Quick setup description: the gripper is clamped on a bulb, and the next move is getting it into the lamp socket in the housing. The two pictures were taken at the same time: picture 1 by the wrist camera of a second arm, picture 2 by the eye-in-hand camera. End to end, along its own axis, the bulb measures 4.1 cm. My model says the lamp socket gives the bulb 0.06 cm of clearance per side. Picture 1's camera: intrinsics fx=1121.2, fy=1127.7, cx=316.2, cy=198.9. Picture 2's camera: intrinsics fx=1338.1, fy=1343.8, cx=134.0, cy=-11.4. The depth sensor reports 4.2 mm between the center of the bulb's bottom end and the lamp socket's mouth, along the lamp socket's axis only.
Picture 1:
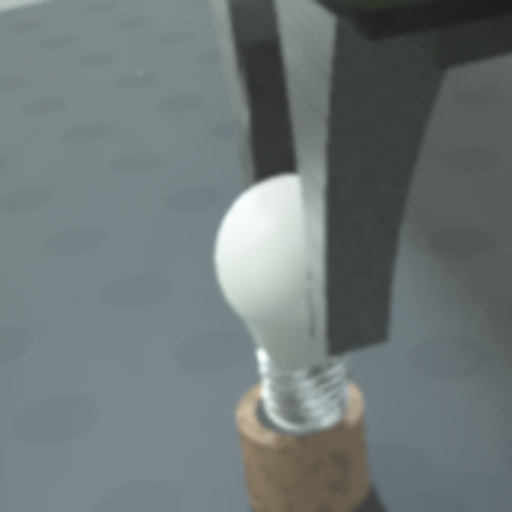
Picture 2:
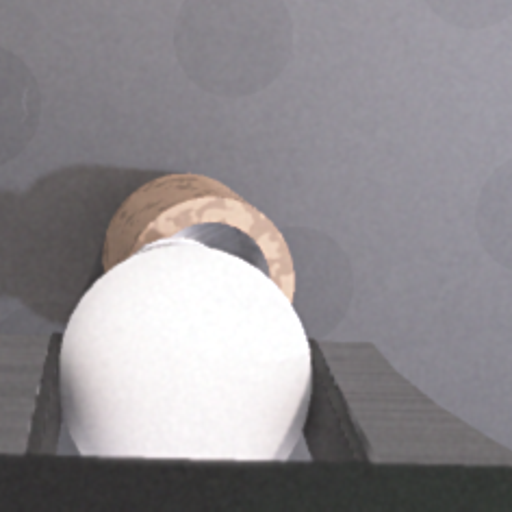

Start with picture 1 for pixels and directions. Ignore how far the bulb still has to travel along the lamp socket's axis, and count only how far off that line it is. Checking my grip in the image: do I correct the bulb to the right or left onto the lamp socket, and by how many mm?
Left, 1 mm
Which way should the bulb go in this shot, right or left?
It should go left.
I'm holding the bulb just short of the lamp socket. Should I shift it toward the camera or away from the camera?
I should shift it away from the camera.
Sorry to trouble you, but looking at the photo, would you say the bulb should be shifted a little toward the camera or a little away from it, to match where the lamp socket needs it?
away
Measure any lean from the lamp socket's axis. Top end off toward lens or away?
toward
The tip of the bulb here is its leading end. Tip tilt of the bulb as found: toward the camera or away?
As found, the tip is tilted 10° away from the camera.
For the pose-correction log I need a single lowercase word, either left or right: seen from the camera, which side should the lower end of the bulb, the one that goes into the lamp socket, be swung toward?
right
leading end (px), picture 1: [307, 402]
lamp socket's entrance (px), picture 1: [299, 407]
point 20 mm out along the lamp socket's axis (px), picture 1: [287, 302]
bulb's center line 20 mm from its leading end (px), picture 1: [301, 306]
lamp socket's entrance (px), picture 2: [209, 284]
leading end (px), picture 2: [175, 294]
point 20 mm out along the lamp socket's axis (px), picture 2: [252, 333]
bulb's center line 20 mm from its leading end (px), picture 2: [181, 345]
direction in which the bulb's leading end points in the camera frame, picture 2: [0.00, -0.03, 1.00]
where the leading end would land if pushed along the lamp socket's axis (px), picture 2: [168, 285]
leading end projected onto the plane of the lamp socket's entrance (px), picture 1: [309, 424]
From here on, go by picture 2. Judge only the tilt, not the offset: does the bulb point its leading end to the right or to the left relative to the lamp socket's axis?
right
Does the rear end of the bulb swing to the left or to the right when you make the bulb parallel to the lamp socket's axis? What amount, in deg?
10 degrees right
